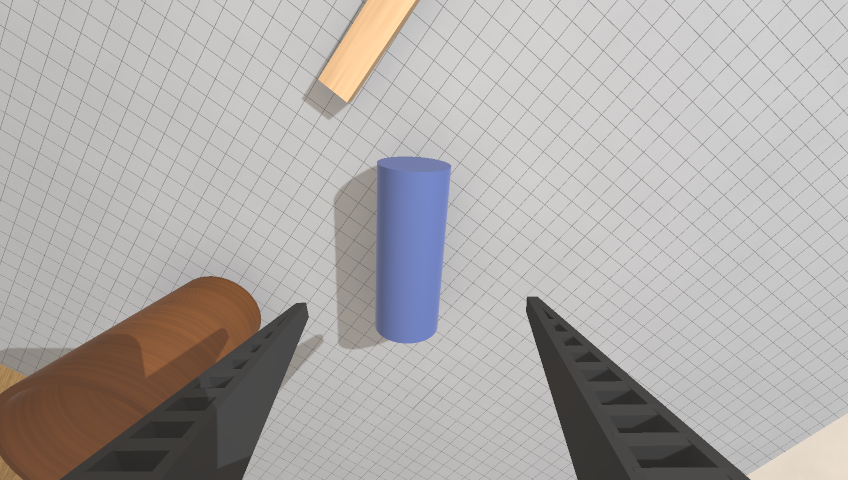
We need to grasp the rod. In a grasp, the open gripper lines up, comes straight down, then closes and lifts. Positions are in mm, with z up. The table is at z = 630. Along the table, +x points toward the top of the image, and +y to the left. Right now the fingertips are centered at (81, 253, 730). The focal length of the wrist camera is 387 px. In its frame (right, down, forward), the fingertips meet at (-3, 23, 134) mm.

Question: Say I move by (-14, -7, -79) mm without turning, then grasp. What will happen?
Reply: It's held firmly, and lifts cleanly.

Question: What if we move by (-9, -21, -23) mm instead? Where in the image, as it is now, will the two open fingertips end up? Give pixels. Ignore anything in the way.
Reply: (377, 299) and (564, 294)

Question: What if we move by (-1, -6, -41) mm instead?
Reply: (349, 263) and (520, 257)
